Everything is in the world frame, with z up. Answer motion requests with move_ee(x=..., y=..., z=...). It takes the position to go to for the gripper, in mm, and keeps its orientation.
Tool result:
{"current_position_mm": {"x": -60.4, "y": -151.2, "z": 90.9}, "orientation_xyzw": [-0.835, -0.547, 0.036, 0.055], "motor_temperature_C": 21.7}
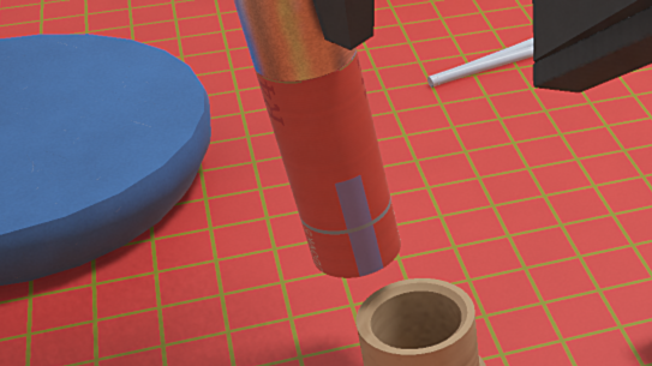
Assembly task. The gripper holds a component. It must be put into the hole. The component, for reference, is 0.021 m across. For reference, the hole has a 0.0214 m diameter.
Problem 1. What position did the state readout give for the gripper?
{"x": -60.4, "y": -151.2, "z": 90.9}
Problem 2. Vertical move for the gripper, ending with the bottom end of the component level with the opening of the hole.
move_ee(x=-60.4, y=-151.2, z=81.9)
